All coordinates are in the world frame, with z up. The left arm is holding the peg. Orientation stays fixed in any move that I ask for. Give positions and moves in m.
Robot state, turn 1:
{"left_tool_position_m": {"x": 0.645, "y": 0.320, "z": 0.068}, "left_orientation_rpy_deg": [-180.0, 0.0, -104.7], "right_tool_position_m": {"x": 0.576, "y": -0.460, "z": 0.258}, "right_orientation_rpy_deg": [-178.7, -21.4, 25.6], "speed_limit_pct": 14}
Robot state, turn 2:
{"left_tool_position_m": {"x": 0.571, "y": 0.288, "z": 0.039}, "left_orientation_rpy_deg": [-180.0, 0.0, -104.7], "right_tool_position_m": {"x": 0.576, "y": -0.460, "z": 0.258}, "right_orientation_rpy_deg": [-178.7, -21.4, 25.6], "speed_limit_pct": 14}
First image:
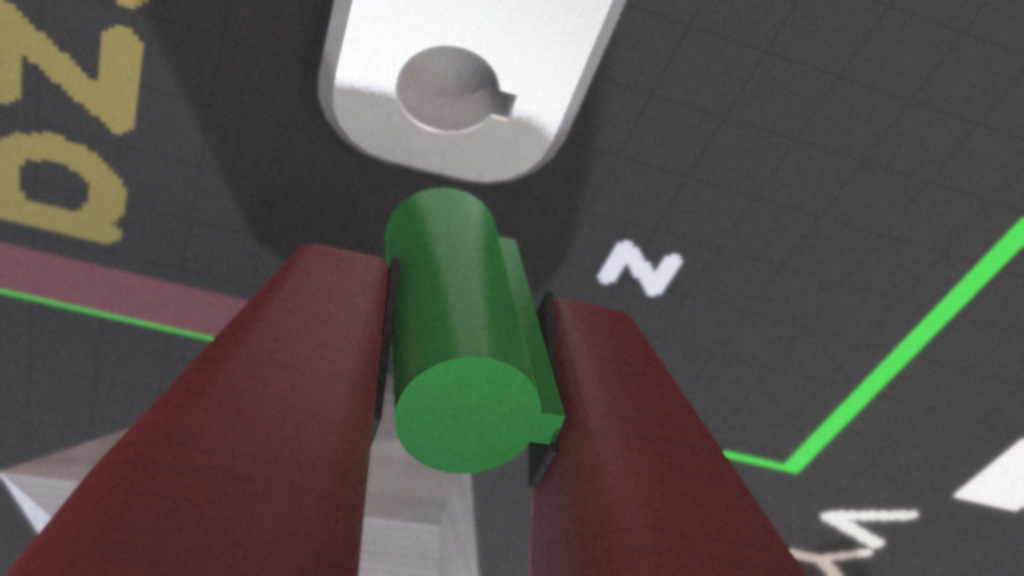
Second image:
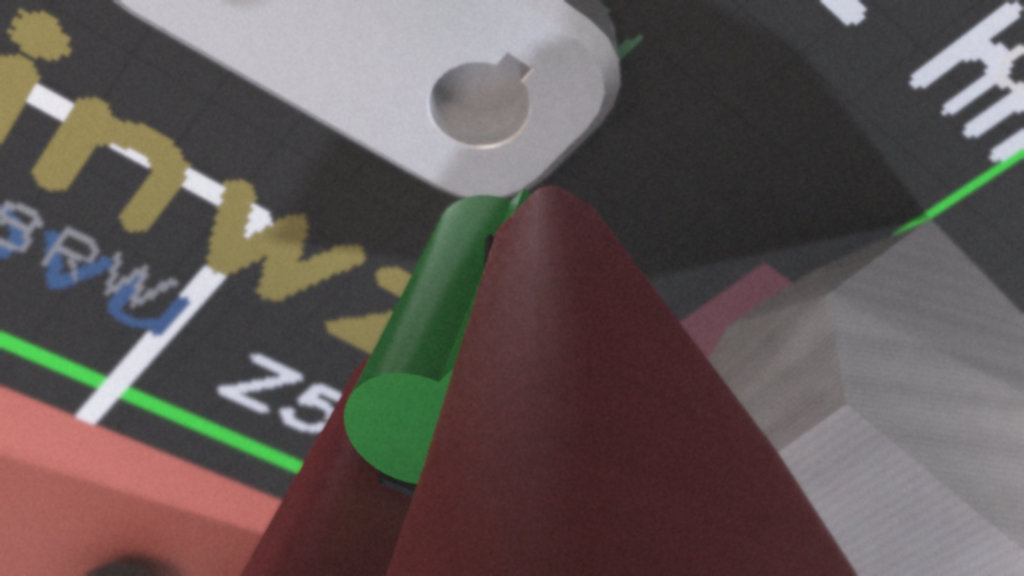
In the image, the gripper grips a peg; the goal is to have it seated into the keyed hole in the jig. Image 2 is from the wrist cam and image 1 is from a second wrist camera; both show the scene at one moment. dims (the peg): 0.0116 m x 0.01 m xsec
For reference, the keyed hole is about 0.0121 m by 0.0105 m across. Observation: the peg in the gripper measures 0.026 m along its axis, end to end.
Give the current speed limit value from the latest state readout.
14%
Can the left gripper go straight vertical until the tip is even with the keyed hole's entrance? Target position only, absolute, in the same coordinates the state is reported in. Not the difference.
{"x": 0.571, "y": 0.288, "z": 0.018}
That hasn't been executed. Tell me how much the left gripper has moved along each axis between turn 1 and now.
{"x": -0.074, "y": -0.032, "z": -0.029}
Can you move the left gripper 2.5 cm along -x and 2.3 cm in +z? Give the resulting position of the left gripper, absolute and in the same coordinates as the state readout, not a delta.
{"x": 0.546, "y": 0.288, "z": 0.062}
